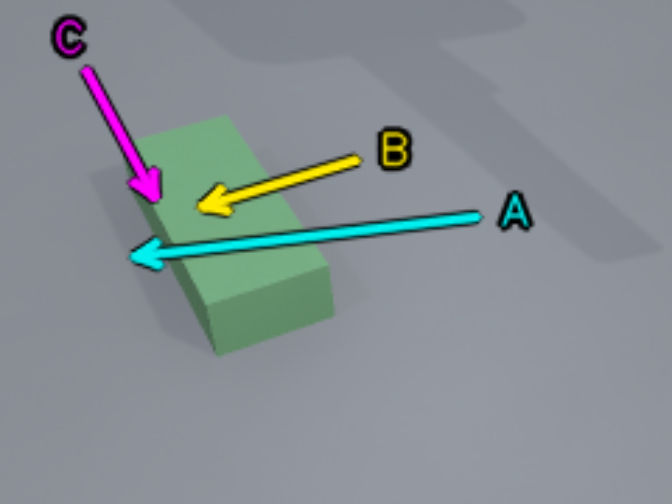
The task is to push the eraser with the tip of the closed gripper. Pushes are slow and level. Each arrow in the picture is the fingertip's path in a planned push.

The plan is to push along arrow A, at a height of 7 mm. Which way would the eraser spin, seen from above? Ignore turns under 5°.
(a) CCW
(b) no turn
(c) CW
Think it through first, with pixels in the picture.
The push goes from (476, 217) to (135, 256).
In the picture, it goes mostly left.
The center of mass is at (222, 225). Projected to the push's height, it's at (221, 221).
The push's line passes below the center of mass.
Pushing left, below the center of mass, turns it clockwise.
Answer: c
